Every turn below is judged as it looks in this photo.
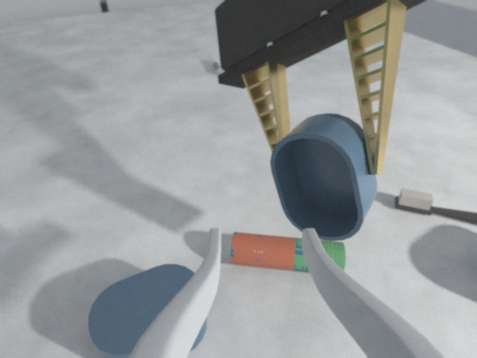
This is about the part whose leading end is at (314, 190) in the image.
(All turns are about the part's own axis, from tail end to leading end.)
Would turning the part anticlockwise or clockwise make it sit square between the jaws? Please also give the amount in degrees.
Anticlockwise, 11°
